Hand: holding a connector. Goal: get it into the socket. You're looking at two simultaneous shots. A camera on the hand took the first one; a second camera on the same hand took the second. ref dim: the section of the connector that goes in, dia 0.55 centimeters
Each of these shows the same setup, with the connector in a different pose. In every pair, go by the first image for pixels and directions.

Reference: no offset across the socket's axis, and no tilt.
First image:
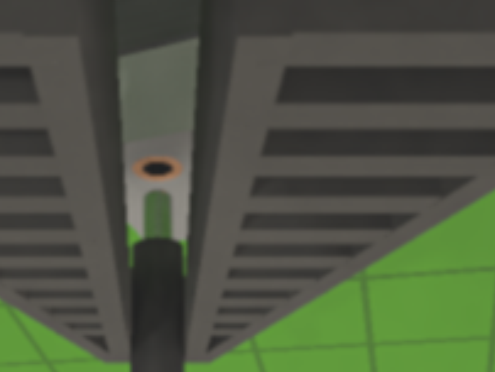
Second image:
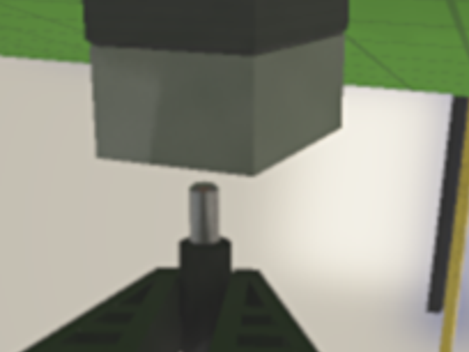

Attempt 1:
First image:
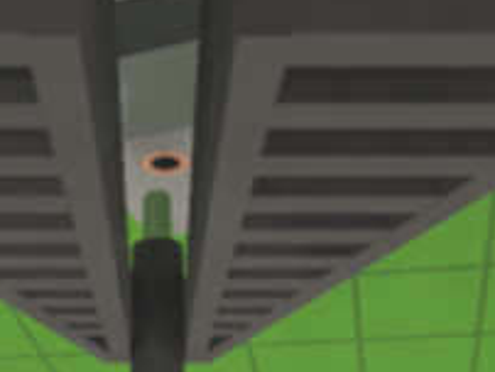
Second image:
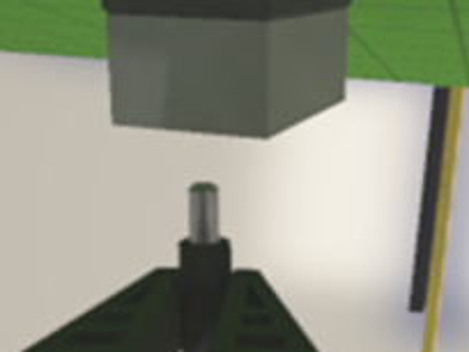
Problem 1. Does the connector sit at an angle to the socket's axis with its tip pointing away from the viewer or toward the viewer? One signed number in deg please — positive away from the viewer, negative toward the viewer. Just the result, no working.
0
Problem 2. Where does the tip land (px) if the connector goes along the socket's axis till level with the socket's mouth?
(157, 147)
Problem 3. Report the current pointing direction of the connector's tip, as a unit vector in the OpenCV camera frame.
[0.00, -0.95, 0.32]

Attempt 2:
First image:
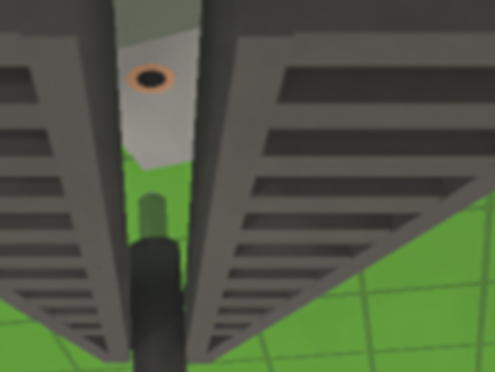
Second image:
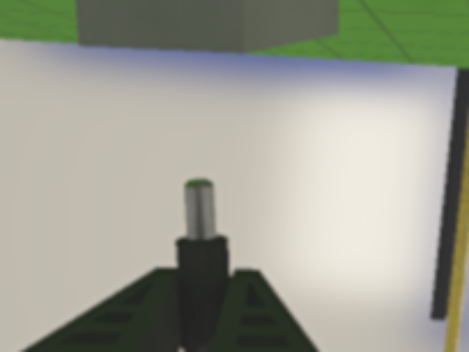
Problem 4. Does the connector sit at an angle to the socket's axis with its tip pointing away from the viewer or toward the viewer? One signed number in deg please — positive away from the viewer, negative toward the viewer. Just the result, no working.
3
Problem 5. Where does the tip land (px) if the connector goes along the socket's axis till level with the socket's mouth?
(150, 89)
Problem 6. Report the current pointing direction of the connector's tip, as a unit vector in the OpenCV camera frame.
[-0.04, -0.92, 0.38]

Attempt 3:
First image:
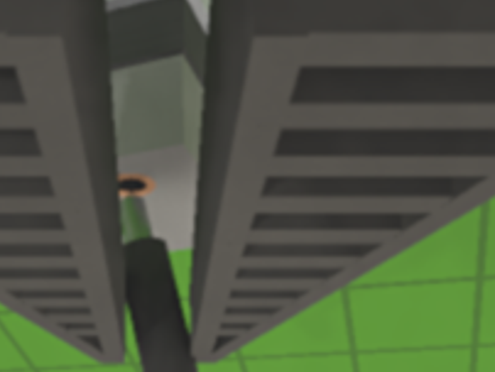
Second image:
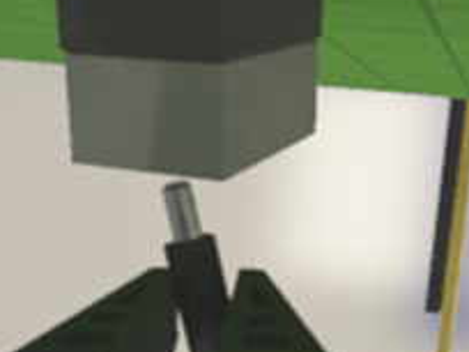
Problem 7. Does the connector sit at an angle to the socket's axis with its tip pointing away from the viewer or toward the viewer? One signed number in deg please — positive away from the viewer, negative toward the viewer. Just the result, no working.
5
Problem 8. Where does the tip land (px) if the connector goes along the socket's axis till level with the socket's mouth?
(130, 181)
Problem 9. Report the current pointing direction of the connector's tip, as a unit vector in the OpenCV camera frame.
[-0.21, -0.90, 0.38]

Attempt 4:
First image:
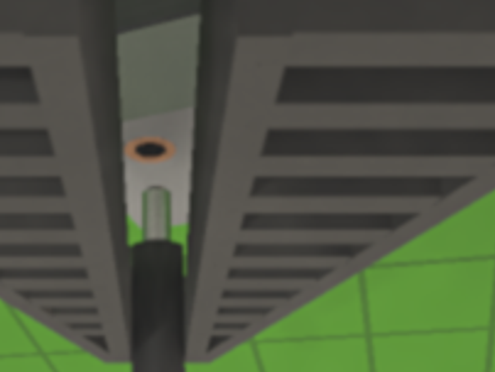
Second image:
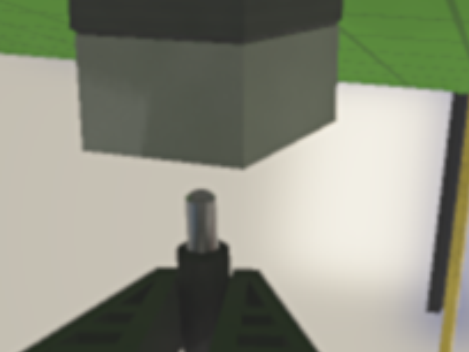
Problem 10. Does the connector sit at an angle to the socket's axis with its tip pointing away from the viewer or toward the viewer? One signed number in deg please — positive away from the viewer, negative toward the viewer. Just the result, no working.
-8
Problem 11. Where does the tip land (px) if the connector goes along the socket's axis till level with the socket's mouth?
(156, 150)
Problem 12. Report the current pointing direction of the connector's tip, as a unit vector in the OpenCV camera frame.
[-0.01, -0.98, 0.19]
